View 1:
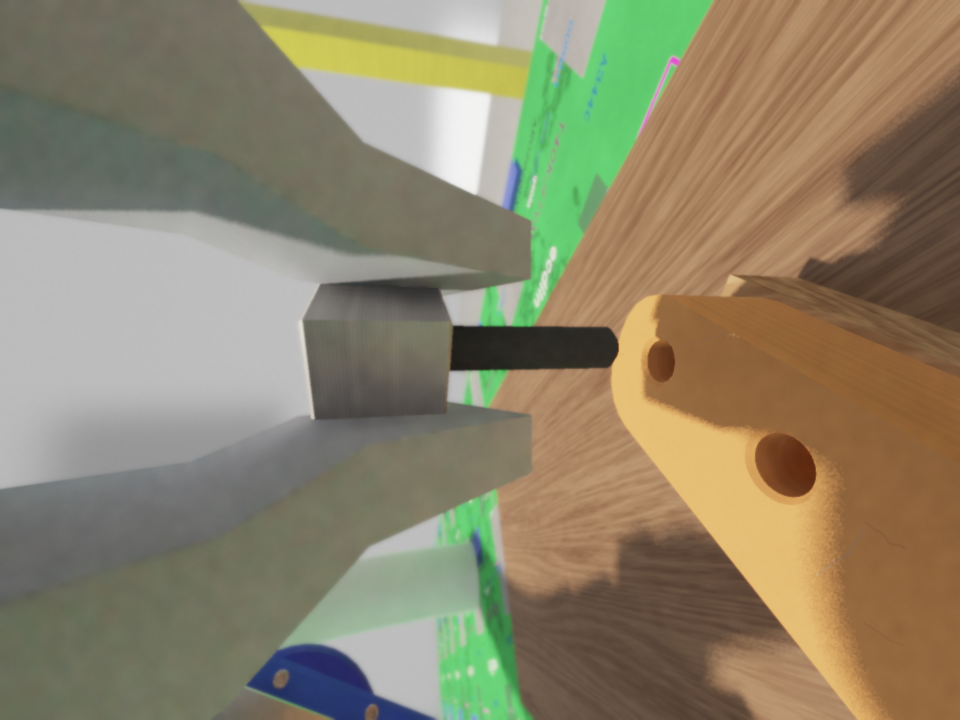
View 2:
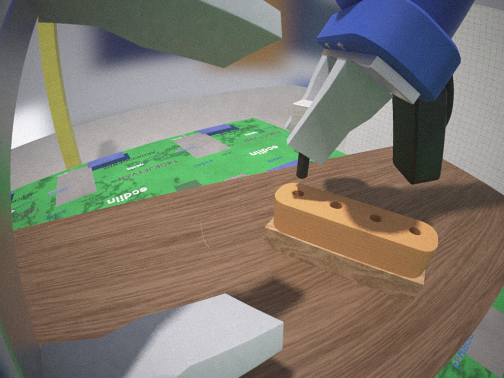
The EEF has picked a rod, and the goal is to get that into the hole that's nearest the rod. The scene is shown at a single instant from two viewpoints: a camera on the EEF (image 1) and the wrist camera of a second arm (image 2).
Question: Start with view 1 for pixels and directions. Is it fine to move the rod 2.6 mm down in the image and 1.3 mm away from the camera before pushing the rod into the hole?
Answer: Yes. It's already straight, so go ahead.
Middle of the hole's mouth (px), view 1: [656, 361]
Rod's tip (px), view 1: [611, 347]
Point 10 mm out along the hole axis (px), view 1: [607, 362]
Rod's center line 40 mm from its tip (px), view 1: [374, 348]
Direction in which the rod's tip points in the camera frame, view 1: [0.97, -0.01, 0.24]
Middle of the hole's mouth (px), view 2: [298, 192]
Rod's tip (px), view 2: [301, 177]
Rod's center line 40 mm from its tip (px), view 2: [308, 117]
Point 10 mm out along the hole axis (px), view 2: [299, 179]
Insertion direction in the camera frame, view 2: [0.00, 0.85, 0.52]
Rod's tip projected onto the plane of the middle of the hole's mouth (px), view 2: [300, 190]
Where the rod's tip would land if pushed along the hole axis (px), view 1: [661, 347]

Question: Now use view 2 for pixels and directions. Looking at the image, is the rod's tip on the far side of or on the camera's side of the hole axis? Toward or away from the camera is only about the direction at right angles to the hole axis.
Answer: Far side

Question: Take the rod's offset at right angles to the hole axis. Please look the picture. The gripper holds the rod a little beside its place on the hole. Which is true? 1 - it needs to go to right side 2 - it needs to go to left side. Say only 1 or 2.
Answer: 2

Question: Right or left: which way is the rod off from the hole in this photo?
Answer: It's off to the right.
